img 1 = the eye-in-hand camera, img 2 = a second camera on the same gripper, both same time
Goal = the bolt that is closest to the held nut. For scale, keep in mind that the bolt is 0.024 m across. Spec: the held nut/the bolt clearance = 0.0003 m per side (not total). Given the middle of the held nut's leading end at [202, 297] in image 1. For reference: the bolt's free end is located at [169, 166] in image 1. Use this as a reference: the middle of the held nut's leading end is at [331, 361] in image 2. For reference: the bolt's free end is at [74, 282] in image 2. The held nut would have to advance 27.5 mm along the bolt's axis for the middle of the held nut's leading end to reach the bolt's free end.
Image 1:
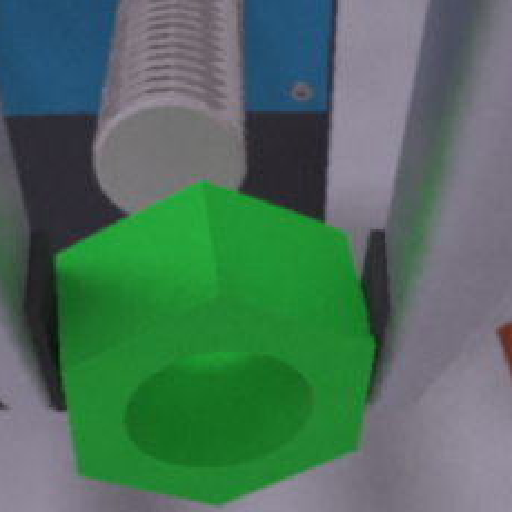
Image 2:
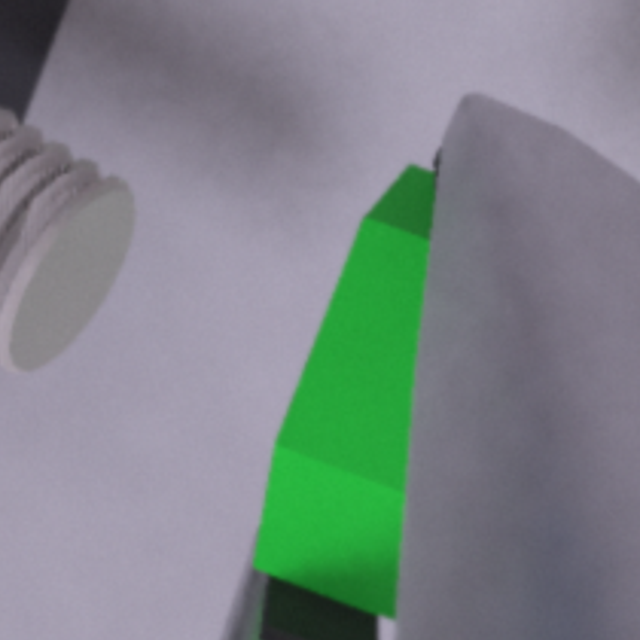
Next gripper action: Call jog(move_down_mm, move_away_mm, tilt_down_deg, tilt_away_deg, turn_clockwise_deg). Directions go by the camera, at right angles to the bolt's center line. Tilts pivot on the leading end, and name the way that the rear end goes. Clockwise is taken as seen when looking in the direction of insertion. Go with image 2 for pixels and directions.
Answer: jog(6.7, -1.6, 10, -5, 0)
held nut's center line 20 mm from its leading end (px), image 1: [218, 410]
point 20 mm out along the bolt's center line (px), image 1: [164, 240]
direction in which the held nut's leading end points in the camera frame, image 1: [-0.12, -0.86, 0.50]
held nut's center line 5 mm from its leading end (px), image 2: [377, 378]
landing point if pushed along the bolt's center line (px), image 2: [112, 230]
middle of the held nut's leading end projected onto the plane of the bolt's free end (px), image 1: [204, 189]
